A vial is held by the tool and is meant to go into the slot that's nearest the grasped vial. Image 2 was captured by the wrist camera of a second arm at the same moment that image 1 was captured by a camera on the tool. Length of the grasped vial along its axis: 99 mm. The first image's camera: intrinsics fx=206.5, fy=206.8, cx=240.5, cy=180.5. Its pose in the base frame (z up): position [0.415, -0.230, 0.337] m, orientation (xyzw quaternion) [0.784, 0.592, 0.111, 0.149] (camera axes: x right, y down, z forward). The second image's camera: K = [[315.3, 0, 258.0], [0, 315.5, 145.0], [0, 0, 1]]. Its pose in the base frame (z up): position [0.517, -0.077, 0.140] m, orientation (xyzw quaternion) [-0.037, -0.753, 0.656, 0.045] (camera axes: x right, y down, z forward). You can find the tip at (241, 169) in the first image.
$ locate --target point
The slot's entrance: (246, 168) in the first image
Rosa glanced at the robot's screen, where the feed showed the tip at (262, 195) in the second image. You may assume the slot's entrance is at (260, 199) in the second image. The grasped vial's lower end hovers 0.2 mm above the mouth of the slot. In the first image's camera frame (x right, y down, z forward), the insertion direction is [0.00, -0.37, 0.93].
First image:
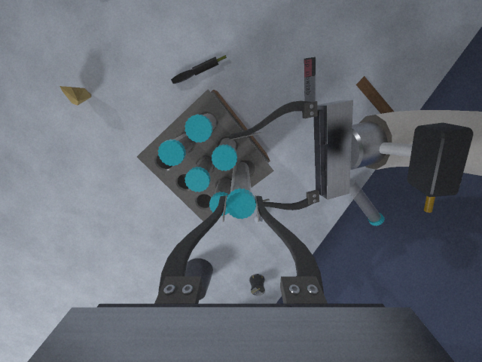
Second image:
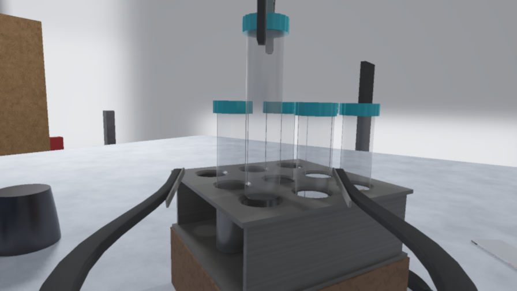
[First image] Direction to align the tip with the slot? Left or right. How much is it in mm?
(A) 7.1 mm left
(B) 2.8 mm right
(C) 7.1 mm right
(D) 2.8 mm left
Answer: C
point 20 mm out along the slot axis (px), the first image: (246, 174)
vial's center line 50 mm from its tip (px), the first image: (241, 183)
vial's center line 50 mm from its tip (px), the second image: (263, 109)
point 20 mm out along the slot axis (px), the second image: (261, 164)
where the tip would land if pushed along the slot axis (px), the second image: (262, 196)
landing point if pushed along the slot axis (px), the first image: (241, 169)
